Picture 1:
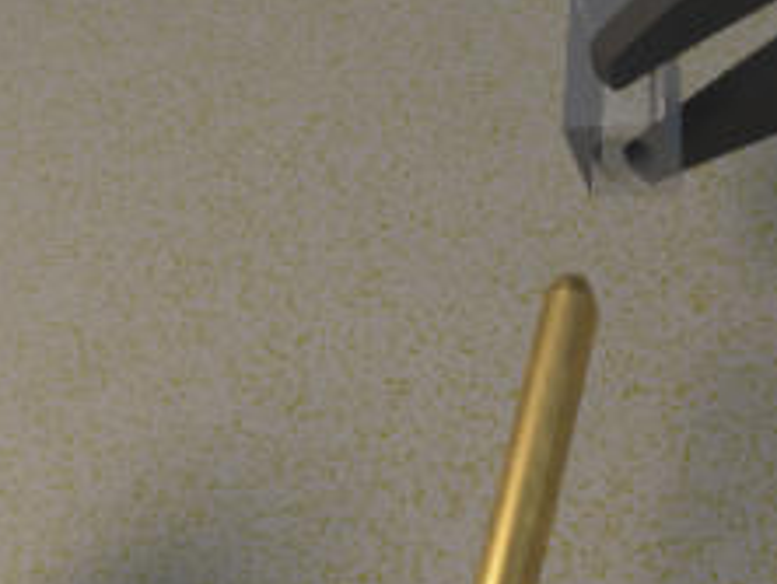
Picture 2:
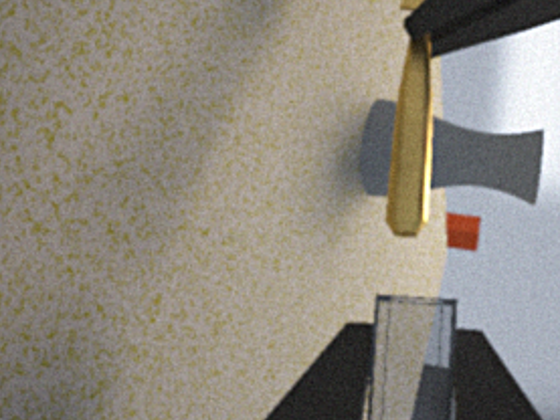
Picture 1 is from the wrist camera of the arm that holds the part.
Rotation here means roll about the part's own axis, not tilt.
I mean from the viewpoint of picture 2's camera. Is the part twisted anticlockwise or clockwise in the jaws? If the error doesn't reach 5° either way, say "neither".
clockwise
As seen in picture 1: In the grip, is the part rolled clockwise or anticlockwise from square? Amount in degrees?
anticlockwise, 24°
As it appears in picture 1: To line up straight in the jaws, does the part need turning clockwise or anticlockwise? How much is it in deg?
clockwise, 24°
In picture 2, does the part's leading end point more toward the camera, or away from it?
toward
